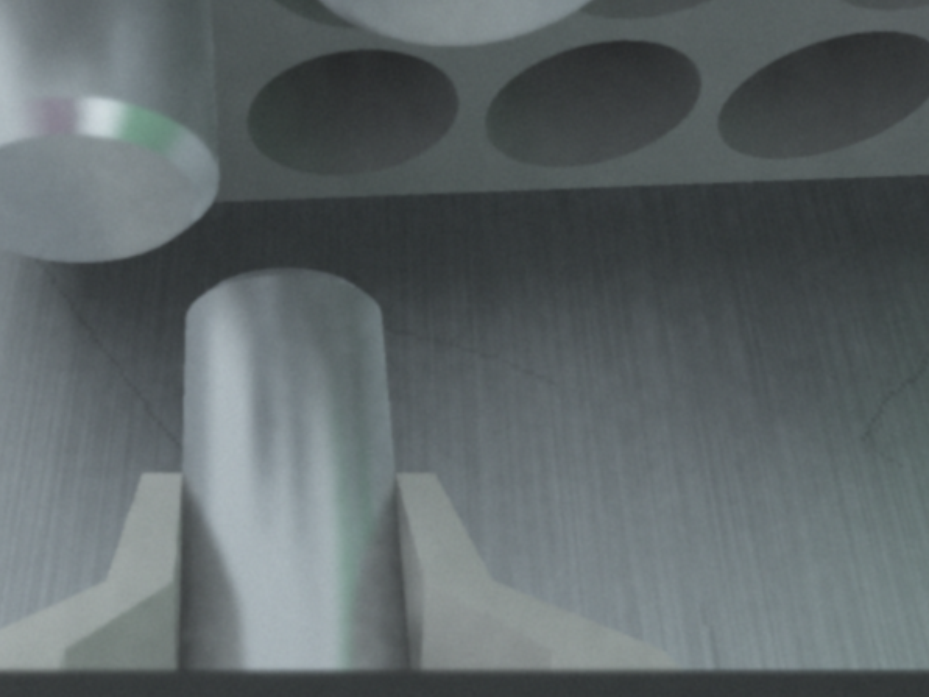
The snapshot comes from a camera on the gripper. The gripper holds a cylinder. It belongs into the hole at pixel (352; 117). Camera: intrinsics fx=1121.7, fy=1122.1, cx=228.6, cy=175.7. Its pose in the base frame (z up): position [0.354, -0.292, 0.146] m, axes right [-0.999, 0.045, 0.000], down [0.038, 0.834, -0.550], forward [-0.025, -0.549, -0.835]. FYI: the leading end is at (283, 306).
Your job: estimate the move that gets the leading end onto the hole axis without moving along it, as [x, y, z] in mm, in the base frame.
[-8.9, 0.0, 17.3]

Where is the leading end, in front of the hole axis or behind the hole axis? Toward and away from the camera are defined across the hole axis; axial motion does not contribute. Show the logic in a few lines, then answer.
Leading end at (283, 306), hole at (352, 117)
Gap along the axis ≈ 16.6 mm
Pushed straight in, it lands at (274, 196)
Its miss has a component of 70.1 px away from the viewer
Scale that way ≈ 4.36 px/mm
Offset = 70.1 / 4.36 = 16.1 mm
So: behind

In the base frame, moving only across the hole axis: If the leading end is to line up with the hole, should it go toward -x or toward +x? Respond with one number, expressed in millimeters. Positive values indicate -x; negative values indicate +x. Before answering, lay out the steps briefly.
Move to the right ≈ 10.9 mm, along [-0.99, 0.00, 0.12]
Move away from the viewer ≈ -16.1 mm, along [-0.12, 0.00, -0.99]
x: 10.9 × -0.99 + -16.1 × -0.12 = -8.9 mm
So: 8.9

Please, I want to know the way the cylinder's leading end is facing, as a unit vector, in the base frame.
[-0.05, -1.00, 0.00]

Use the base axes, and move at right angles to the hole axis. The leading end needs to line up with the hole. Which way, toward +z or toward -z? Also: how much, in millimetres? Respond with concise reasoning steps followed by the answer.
Move to the right ≈ 10.9 mm, along [-0.99, 0.00, 0.12]
Move away from the viewer ≈ -16.1 mm, along [-0.12, 0.00, -0.99]
z: 10.9 × 0.12 + -16.1 × -0.99 = 17.2 mm
So: +z, 17.2 mm

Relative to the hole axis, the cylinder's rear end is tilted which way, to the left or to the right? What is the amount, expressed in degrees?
left, 3 deg

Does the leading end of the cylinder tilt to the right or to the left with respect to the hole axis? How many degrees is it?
right, 3 deg
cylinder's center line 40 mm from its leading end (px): (292, 644)
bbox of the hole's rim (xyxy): [247, 49, 458, 175]
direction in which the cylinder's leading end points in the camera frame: [0.00, -0.84, 0.55]
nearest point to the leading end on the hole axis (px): (367, 234)
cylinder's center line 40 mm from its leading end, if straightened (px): (309, 643)
